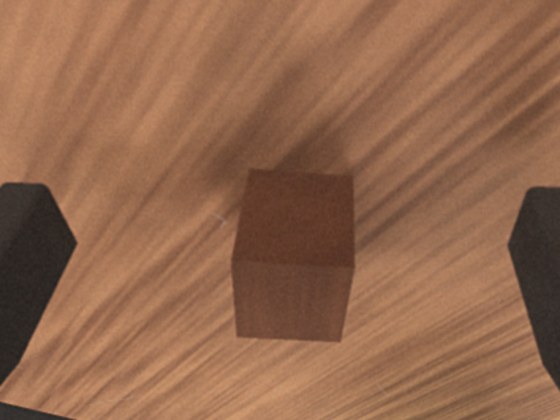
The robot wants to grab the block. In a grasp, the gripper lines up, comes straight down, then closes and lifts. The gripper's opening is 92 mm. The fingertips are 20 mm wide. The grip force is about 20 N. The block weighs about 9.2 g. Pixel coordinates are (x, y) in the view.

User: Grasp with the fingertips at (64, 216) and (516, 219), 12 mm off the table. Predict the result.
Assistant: It's held firmly, and lifts cleanly.
